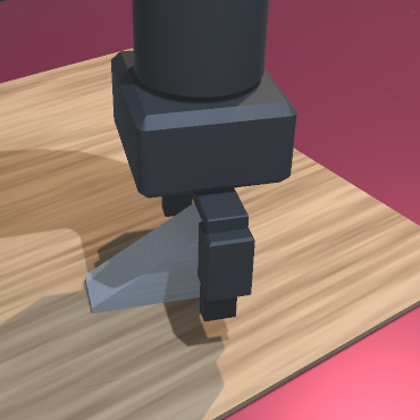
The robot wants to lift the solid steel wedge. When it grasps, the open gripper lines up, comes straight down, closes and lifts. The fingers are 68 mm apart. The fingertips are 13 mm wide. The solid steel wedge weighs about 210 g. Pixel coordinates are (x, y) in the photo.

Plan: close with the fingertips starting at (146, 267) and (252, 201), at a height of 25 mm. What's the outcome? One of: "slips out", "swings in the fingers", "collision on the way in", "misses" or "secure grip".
slips out
